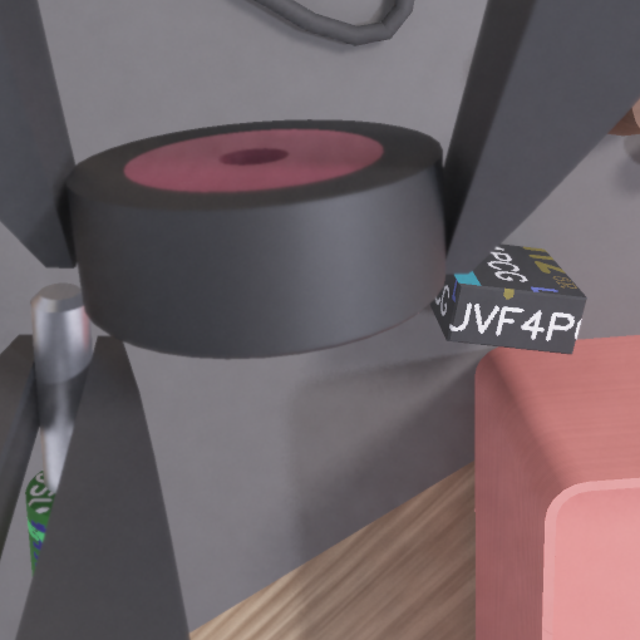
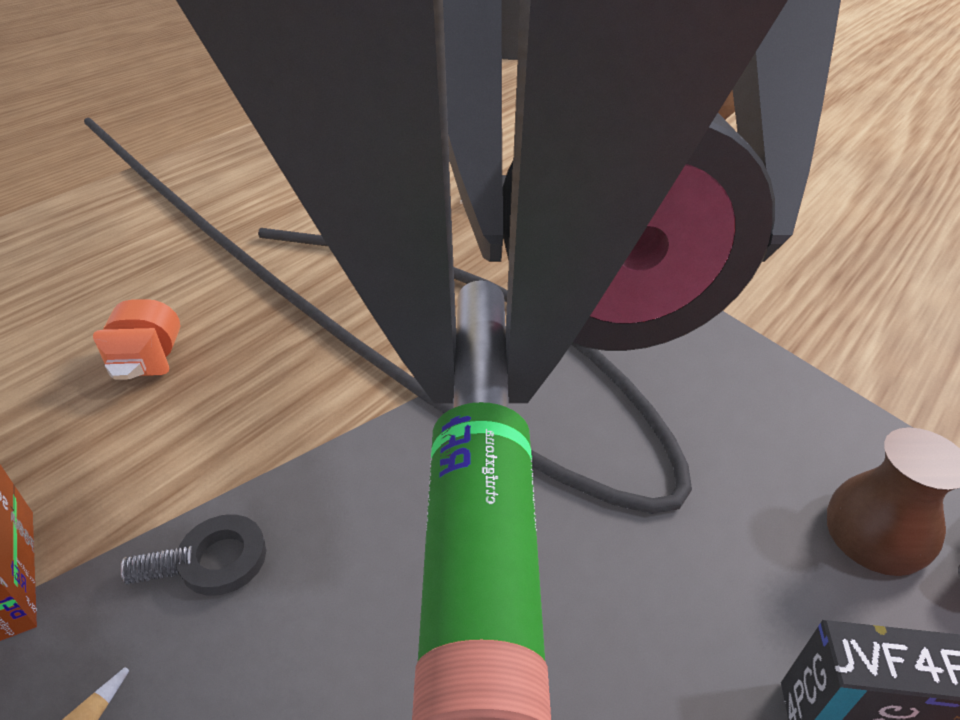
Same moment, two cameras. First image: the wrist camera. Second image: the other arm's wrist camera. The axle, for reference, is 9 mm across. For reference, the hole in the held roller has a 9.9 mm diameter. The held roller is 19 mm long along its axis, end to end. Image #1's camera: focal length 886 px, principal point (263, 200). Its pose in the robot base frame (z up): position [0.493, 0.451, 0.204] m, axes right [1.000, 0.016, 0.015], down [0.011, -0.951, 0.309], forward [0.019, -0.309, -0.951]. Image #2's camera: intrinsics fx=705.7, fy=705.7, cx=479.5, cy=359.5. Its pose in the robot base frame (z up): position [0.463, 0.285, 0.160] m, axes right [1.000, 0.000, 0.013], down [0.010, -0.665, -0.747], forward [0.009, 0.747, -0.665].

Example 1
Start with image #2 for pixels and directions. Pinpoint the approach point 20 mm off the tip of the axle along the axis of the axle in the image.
(480, 238)

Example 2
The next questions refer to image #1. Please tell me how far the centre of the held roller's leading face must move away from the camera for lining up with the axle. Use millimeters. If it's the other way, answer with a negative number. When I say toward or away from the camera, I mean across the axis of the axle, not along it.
+10.7

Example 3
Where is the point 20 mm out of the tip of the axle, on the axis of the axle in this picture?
(51, 166)

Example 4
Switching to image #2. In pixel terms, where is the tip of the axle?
(480, 295)

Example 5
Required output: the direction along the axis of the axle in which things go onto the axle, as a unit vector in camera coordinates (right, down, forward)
[0.00, 0.68, -0.73]

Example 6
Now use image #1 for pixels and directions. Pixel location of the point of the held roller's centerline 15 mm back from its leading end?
(255, 181)

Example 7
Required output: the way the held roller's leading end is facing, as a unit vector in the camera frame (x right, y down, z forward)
[0.08, 0.96, 0.27]

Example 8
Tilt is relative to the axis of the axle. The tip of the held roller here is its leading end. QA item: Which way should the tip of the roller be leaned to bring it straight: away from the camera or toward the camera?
The tip should be leaned 4° away from the camera.

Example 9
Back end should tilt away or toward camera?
toward

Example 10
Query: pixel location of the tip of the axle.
(59, 291)

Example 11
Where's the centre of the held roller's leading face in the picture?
(263, 281)

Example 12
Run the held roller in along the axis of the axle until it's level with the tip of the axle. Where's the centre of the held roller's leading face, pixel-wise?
(263, 314)

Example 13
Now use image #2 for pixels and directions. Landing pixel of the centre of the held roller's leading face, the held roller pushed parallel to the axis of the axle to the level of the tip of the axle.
(648, 265)

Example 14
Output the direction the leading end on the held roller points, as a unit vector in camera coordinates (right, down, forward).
[0.09, 0.63, -0.77]

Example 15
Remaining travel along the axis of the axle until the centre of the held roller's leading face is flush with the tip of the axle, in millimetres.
5.3 mm

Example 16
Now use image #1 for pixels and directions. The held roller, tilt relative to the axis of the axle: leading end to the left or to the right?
Right

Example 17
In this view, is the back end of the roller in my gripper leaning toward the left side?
Yes

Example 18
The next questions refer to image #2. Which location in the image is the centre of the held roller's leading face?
(643, 249)
